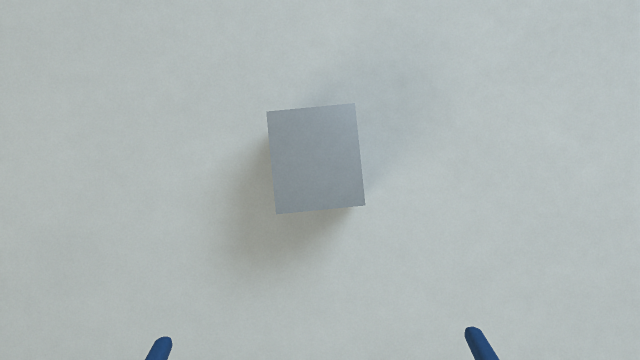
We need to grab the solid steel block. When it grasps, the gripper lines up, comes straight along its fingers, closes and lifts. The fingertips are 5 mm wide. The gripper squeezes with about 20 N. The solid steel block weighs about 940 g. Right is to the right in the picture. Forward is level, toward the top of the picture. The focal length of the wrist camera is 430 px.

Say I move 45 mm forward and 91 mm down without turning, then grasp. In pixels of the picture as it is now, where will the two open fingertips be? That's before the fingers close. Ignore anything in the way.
[235, 185] and [400, 181]

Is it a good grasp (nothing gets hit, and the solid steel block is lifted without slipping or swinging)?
No.
